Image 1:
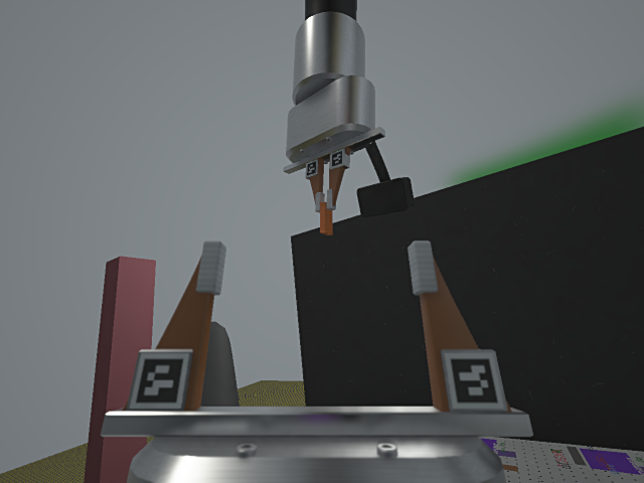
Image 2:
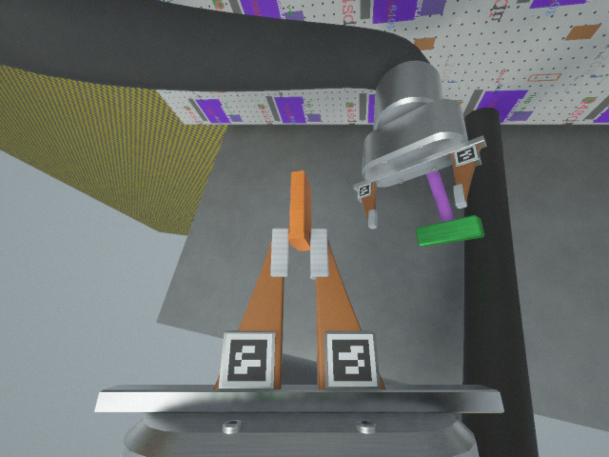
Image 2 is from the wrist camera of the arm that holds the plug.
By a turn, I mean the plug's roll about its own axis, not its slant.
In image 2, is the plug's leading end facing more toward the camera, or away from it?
away

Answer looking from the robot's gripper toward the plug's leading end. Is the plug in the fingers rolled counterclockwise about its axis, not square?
yes
